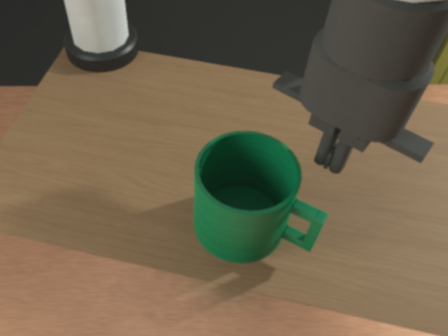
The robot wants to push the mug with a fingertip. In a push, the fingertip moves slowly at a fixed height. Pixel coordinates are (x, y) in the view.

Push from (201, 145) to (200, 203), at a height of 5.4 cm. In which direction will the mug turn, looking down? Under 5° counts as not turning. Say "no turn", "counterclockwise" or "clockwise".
counterclockwise
